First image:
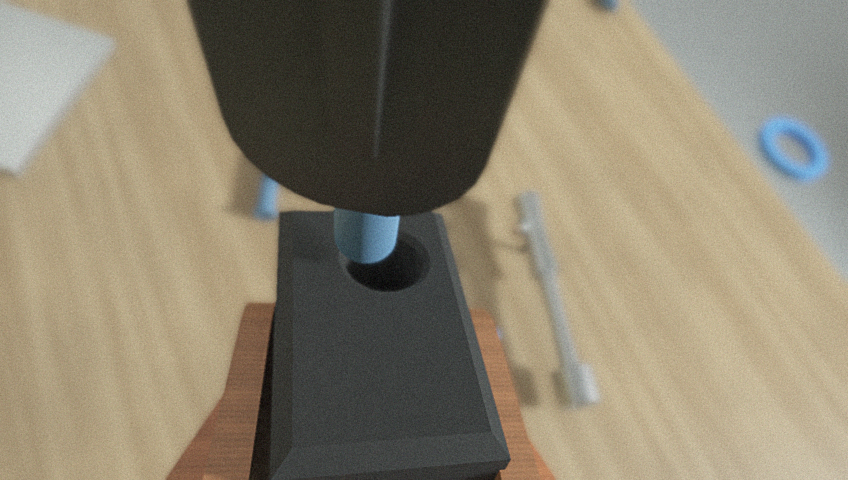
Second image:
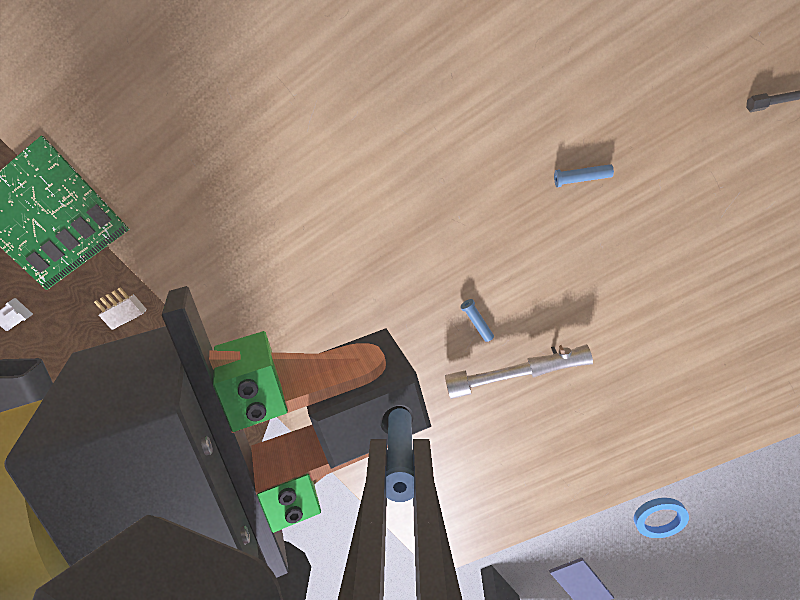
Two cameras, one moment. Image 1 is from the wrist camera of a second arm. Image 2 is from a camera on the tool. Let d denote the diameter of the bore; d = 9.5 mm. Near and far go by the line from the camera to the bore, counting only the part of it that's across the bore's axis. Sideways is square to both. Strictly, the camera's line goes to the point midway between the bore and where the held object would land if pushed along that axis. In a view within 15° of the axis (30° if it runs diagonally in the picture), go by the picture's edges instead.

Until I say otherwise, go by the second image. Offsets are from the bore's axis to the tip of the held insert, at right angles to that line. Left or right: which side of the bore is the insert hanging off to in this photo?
right
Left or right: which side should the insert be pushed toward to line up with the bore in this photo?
left
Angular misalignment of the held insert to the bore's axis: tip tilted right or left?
Right
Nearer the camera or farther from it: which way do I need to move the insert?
Farther from it.
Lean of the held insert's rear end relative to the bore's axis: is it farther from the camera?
No
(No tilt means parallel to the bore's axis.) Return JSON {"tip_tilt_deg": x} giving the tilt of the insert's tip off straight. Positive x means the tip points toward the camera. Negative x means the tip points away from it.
{"tip_tilt_deg": -7}
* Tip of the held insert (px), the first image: (365, 236)
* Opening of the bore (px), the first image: (385, 258)
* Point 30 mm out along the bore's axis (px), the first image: (424, 8)
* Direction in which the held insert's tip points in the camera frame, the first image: [-0.12, 0.50, 0.86]
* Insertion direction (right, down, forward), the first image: [-0.16, 0.72, 0.67]
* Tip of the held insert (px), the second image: (399, 418)
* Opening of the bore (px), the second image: (397, 420)
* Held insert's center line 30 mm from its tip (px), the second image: (399, 486)
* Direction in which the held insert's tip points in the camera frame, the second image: [0.00, -0.35, 0.94]
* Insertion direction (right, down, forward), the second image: [-0.29, -0.34, 0.89]
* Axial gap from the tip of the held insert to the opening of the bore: 2.9 mm
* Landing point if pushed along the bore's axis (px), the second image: (397, 413)
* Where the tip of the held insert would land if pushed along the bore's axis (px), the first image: (363, 253)
